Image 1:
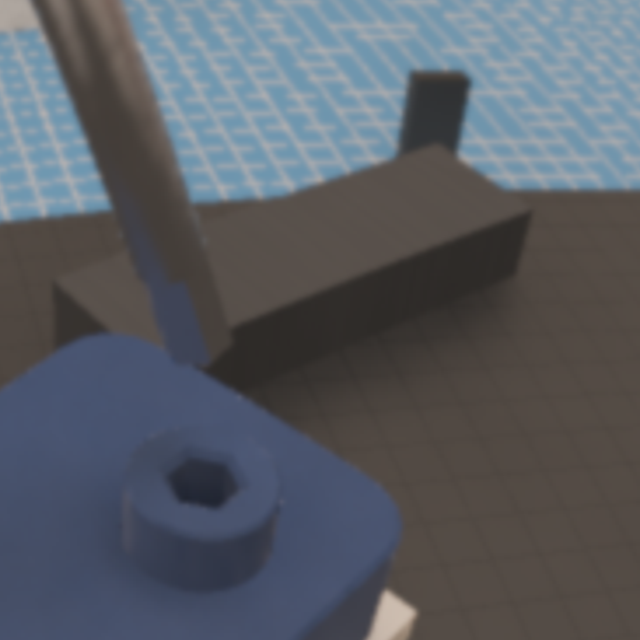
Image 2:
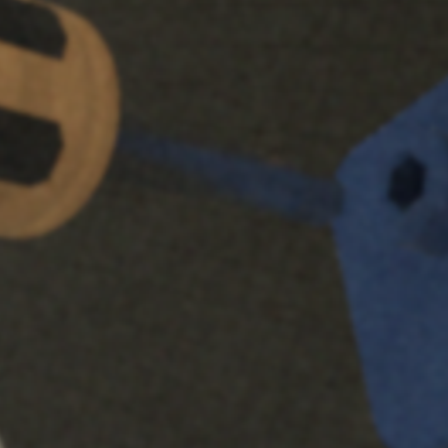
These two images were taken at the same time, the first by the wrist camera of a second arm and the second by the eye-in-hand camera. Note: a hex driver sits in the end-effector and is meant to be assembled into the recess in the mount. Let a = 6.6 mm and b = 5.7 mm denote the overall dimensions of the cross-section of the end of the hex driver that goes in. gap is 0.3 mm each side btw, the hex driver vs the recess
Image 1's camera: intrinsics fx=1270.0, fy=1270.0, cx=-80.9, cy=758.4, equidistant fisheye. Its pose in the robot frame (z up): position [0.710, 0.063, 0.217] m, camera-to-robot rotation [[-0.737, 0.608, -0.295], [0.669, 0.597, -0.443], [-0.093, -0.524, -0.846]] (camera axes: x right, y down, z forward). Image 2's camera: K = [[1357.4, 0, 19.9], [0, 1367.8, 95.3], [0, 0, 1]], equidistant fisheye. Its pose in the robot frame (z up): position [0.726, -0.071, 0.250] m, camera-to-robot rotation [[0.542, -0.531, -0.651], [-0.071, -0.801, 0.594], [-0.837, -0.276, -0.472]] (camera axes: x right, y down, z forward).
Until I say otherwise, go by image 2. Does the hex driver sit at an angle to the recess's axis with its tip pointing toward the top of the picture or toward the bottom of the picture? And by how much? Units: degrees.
up, 1 deg

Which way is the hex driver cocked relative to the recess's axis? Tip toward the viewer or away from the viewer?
away

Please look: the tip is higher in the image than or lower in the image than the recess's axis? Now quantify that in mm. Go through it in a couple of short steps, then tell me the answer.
Tip at (324, 199), recess at (402, 181)
Gap along the axis ≈ 12.0 mm
Pushed straight in, it lands at (392, 222)
Its miss has a component of 41.3 px toward the bottom of the picture
Scale that way ≈ 8.17 px/mm
Offset = 41.3 / 8.17 = 5.1 mm
=> lower, 5.1 mm

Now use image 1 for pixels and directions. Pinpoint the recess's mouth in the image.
(203, 477)

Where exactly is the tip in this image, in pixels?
(199, 347)

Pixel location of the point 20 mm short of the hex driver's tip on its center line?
(138, 167)

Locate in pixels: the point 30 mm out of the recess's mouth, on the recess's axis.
(229, 214)

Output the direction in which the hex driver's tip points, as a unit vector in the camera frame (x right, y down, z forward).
[0.38, 0.51, 0.77]

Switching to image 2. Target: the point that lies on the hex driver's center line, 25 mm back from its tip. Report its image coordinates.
(204, 168)

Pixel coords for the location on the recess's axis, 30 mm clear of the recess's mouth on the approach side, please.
(220, 116)

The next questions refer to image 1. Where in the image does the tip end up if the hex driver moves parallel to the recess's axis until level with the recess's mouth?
(191, 440)

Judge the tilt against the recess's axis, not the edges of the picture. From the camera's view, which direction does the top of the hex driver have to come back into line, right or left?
Right

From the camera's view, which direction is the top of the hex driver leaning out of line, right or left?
Left

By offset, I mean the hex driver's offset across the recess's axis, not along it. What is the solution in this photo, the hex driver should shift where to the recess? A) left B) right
B

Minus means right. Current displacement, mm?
1.6 mm
